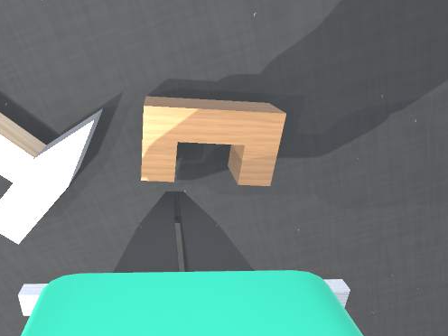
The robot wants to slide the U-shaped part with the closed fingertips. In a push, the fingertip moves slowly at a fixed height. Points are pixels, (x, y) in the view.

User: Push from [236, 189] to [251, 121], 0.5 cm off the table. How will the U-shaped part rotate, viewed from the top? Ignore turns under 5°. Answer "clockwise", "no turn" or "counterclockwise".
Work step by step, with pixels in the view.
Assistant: In the view, it goes mostly up.
The center of mass is at [207, 134]. Projected to the push's height, it's at [205, 130].
The push's line passes right of the center of mass.
Pushing up, right of the center of mass, turns it counterclockwise.
Answer: counterclockwise
